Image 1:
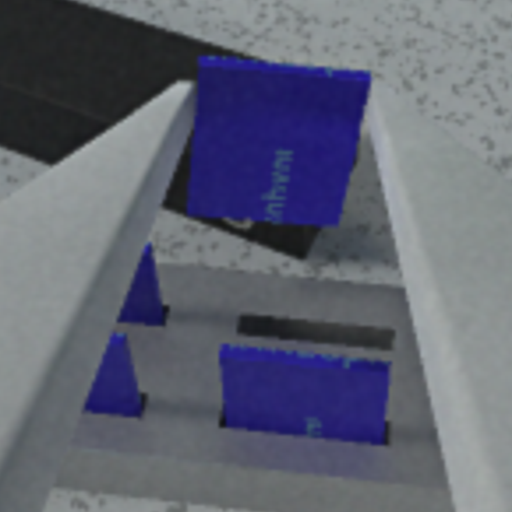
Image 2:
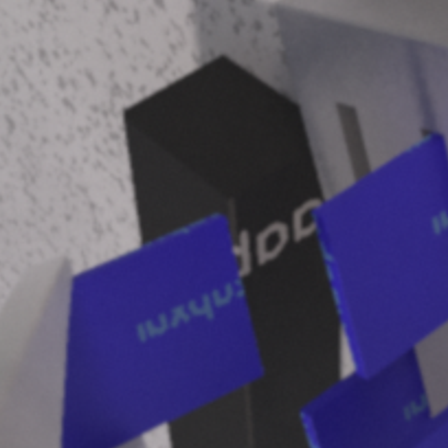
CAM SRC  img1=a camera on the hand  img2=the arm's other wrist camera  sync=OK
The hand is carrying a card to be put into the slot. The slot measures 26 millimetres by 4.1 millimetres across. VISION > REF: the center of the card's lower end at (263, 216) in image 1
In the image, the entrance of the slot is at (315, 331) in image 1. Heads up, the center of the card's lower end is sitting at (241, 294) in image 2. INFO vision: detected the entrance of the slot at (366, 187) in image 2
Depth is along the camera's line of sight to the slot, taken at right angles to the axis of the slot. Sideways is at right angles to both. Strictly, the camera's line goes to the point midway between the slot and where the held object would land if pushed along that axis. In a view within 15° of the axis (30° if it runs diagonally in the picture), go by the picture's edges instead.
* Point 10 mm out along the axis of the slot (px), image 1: (316, 297)
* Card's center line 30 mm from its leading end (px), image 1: (284, 77)
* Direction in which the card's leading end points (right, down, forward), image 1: [-0.13, 0.77, 0.62]
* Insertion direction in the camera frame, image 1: [0.00, 0.75, 0.66]
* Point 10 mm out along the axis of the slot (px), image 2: (311, 223)
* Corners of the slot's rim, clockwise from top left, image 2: (334, 101), (355, 107), (396, 271), (376, 262)
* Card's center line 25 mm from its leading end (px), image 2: (82, 368)
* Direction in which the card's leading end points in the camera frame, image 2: [0.86, -0.32, 0.39]
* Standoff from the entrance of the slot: 19 mm
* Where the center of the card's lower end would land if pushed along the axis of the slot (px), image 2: (341, 228)
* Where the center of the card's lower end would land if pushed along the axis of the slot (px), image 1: (266, 283)

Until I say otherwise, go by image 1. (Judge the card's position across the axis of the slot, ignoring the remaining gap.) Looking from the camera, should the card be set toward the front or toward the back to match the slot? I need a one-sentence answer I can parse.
It should be set toward the front.

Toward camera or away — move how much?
9 mm toward the camera.

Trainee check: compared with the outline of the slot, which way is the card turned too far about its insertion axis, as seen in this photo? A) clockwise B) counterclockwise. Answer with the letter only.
B

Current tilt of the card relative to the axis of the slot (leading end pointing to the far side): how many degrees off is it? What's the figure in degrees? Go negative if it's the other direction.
-2.8

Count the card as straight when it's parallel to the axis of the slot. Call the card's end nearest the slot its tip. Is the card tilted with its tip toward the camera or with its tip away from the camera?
It's tilted 2.8° with its tip toward the camera.

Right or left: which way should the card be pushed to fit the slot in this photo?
It should be pushed to the right.

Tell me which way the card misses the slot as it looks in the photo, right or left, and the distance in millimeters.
Left, 8 millimeters

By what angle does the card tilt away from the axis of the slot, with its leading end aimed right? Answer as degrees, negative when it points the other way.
-7.3

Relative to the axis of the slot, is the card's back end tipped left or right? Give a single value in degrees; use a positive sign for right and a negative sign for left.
+7.3

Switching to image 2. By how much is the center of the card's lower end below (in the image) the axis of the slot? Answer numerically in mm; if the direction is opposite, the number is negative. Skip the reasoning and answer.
+3

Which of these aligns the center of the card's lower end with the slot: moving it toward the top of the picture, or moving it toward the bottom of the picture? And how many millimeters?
Up, 3 mm
